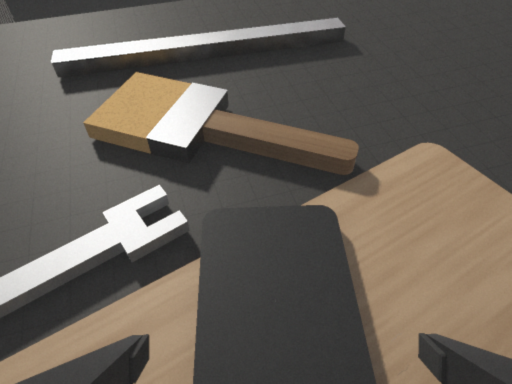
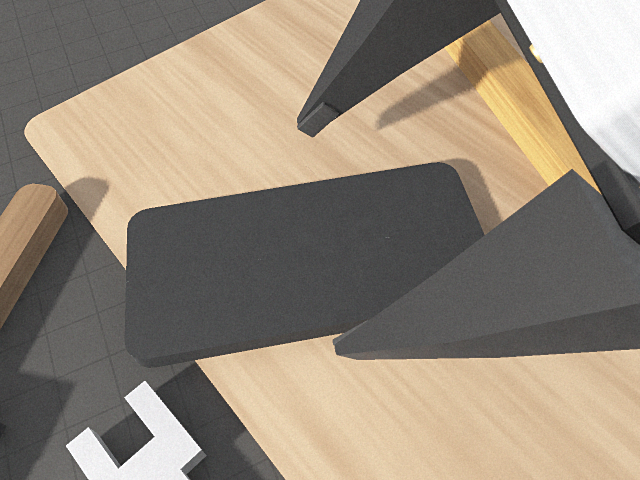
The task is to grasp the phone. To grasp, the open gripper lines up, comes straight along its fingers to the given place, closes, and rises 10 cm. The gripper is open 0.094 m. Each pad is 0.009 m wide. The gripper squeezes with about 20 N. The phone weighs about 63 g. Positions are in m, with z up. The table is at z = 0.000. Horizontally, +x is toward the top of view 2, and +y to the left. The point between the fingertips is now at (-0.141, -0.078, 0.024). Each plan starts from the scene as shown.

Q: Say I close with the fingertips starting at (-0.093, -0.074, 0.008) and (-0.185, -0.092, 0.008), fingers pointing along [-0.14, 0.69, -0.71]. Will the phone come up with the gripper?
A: Yes.

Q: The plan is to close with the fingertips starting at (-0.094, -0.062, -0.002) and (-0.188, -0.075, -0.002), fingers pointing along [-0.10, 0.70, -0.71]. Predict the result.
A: A finger hits the table on the way in.

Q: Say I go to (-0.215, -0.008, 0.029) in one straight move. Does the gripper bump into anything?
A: No.

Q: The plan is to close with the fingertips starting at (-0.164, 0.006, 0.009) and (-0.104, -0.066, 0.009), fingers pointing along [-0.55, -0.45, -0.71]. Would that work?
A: No.

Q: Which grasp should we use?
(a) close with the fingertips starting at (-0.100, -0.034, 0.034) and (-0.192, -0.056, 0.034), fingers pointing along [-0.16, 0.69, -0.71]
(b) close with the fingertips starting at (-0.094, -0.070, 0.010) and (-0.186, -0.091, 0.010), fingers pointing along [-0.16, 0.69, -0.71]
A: (b)
